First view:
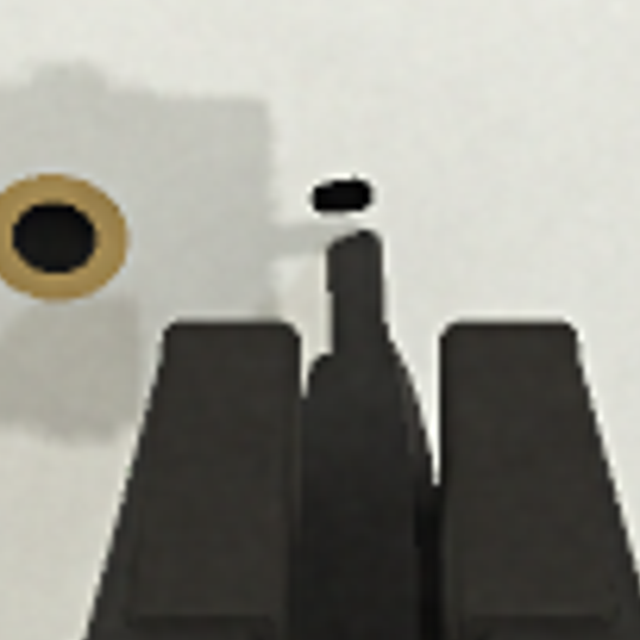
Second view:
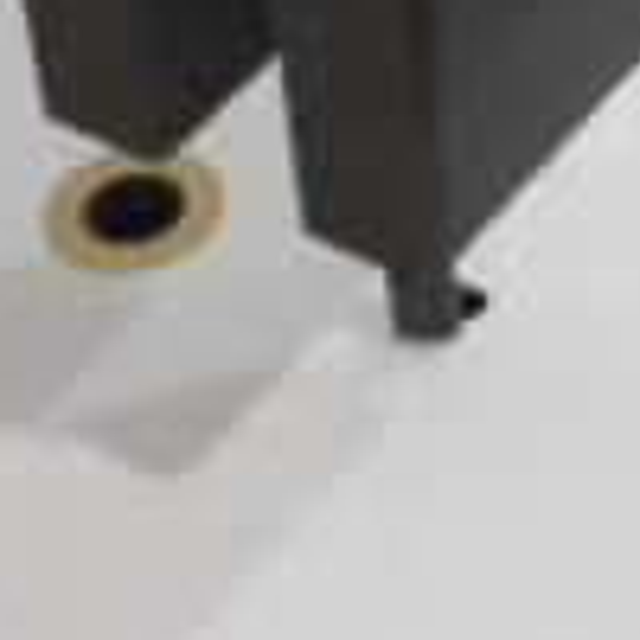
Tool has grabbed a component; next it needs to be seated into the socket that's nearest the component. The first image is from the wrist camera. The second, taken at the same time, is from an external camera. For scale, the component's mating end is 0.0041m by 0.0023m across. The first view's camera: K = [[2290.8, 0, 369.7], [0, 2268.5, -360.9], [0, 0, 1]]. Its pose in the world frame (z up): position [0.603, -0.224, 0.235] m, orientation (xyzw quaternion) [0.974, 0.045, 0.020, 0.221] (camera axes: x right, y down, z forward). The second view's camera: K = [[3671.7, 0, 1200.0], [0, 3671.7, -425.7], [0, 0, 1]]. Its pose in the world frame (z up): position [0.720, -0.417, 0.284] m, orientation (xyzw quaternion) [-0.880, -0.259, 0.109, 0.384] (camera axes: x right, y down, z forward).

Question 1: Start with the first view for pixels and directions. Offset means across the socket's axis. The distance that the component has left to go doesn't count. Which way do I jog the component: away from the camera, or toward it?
toward
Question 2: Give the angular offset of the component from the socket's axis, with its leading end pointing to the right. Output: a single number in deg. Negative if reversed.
-2
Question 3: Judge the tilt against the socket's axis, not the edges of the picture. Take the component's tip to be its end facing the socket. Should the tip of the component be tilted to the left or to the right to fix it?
The tip should be tilted to the right.
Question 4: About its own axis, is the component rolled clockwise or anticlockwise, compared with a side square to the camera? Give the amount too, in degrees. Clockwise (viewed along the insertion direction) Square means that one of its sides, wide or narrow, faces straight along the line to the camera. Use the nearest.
Hard to tell from this view: somewhere between 0 degrees and 31 degrees anticlockwise. I'd look again from closer, or from another side.
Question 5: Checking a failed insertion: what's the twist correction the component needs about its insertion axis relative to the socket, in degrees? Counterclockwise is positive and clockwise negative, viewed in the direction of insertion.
-14°
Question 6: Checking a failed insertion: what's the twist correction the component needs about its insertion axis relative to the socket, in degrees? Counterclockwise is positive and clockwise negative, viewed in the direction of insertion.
-14°
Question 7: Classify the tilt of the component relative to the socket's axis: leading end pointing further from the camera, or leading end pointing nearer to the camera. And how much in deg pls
nearer, 4 degrees
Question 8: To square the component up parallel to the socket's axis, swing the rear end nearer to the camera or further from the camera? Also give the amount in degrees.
nearer, 4 degrees
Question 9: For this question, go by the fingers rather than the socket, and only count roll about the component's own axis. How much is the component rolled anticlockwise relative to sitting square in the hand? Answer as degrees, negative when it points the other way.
23
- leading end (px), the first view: [354, 245]
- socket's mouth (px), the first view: [342, 196]
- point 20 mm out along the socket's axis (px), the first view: [338, 368]
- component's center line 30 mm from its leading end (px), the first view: [369, 556]
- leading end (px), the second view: [427, 327]
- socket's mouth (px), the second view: [451, 299]
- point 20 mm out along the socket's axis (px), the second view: [424, 53]
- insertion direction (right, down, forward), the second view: [-0.05, 0.81, 0.59]
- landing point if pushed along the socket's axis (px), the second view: [429, 341]
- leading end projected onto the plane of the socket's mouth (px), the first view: [354, 236]
